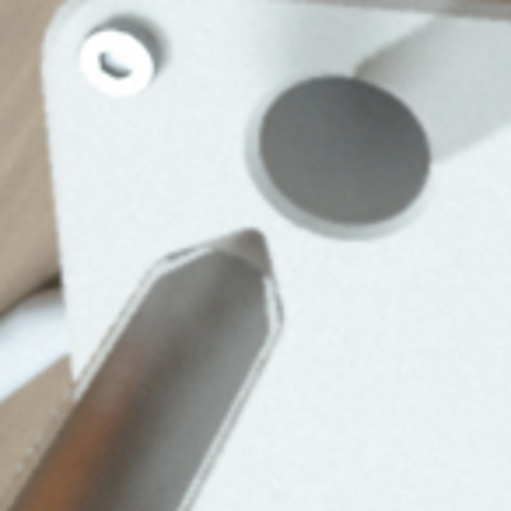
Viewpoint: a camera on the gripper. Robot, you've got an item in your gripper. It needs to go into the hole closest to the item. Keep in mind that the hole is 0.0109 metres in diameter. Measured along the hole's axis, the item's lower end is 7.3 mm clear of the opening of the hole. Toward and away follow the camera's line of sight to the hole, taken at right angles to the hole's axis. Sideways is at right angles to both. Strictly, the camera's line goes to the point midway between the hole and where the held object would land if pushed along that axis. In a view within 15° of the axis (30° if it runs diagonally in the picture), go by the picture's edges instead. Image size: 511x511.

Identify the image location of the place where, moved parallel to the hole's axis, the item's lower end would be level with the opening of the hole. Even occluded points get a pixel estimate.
(285, 181)

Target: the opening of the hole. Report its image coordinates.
(342, 157)

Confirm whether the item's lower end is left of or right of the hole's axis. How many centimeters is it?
Left, 0.23 cm

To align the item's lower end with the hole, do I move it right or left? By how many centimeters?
Right, 0.23 cm

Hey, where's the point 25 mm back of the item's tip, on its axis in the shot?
(99, 503)

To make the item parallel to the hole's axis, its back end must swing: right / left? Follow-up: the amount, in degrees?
0.0 degrees

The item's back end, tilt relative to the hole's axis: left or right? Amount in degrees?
0.0 degrees

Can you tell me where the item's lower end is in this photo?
(250, 241)

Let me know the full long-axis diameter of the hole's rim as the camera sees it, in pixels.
178 px

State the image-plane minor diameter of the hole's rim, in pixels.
146 px

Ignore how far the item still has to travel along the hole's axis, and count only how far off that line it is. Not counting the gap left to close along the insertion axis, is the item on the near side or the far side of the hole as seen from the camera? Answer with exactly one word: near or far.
far

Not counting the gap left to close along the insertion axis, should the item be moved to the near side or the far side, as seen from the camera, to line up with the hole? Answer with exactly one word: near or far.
near
